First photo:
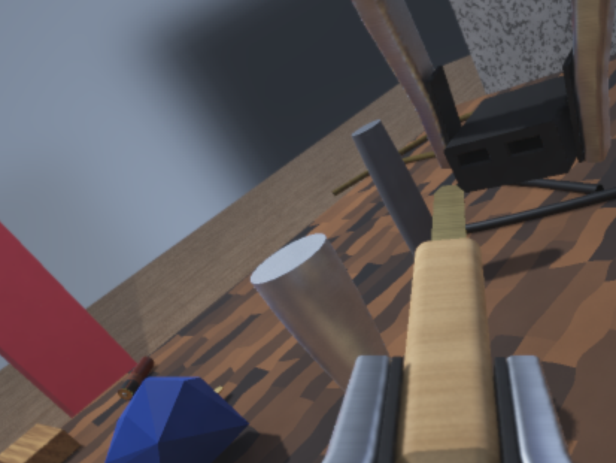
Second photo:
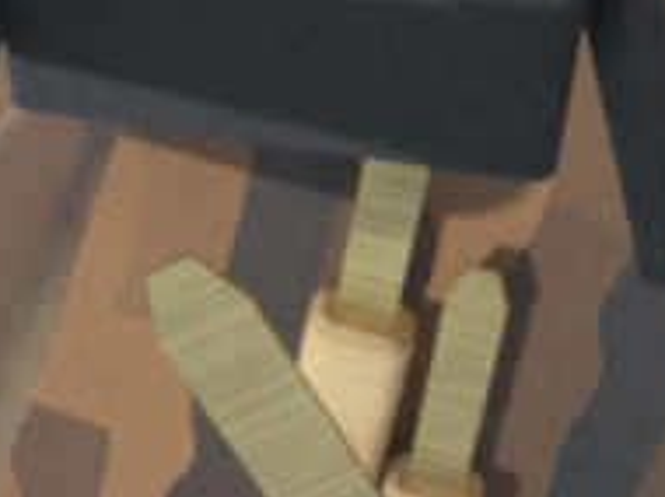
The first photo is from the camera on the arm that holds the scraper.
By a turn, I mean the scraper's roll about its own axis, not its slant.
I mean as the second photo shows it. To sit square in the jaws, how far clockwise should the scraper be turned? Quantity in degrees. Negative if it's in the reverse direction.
-5.6

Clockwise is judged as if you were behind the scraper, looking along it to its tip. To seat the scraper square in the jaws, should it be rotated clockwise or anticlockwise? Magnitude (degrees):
5.6 degrees clockwise

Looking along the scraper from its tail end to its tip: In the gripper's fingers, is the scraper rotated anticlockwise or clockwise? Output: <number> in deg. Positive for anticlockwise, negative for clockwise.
5.6

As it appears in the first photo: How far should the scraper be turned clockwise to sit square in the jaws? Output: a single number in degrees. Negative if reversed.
5.6
